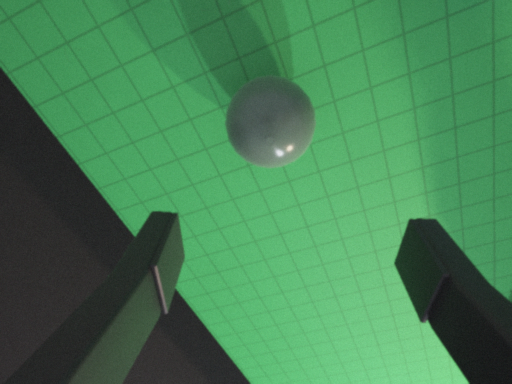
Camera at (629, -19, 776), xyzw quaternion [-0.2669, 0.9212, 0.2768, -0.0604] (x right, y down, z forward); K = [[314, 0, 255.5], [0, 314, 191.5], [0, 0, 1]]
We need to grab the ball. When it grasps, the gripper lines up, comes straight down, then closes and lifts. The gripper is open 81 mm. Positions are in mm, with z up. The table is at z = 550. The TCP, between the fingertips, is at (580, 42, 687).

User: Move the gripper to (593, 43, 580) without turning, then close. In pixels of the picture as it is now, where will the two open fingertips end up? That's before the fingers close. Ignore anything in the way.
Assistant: (201, 119) and (326, 122)

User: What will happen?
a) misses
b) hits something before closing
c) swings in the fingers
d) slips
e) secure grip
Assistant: e
